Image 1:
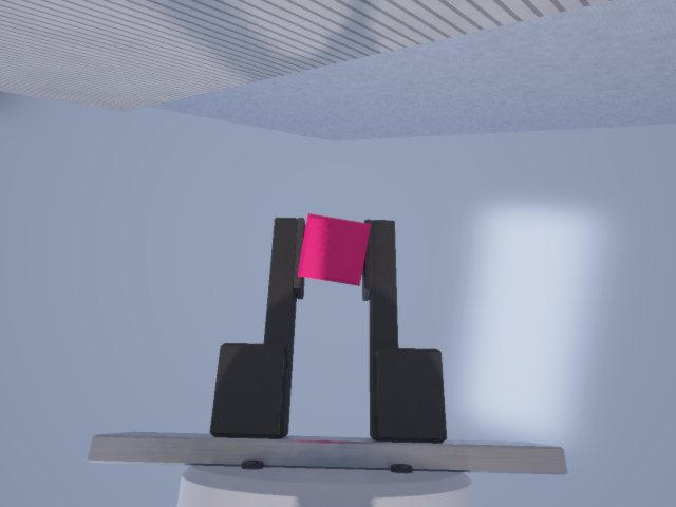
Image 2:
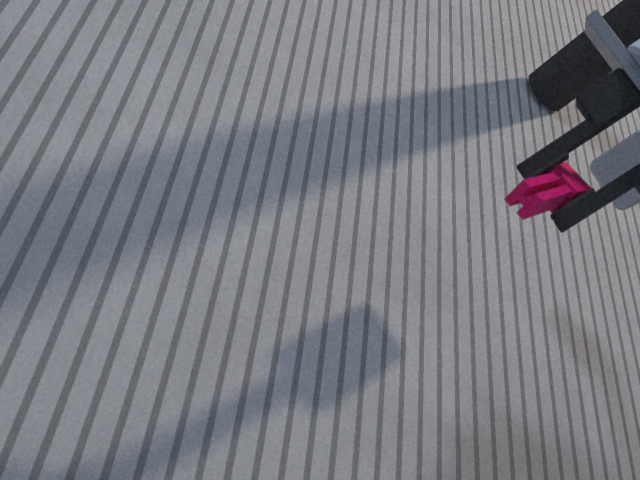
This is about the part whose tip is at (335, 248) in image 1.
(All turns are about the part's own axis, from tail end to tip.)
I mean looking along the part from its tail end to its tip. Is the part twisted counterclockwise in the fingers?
No
